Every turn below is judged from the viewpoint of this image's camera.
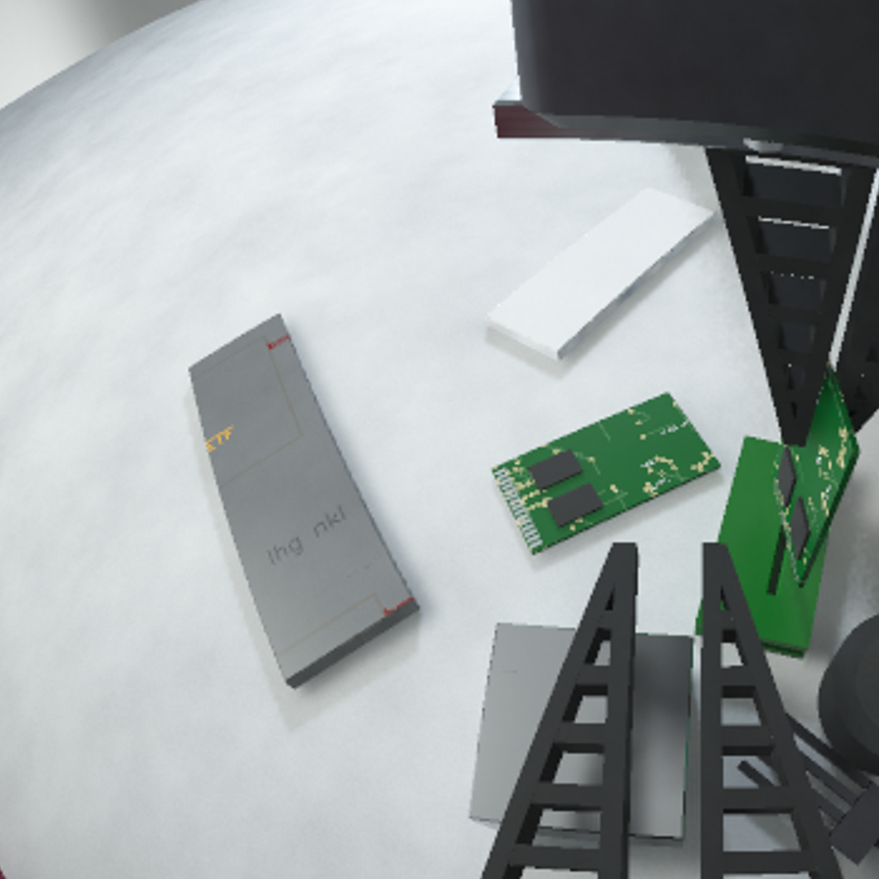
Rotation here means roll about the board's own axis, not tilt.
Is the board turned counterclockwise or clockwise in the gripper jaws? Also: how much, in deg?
16 deg counterclockwise
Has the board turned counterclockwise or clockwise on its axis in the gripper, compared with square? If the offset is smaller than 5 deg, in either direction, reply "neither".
Counterclockwise
